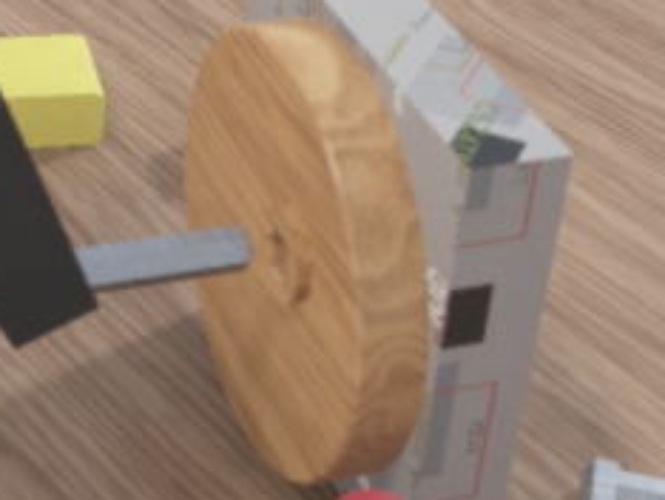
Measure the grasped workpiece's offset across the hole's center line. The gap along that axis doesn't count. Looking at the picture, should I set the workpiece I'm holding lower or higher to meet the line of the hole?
lower
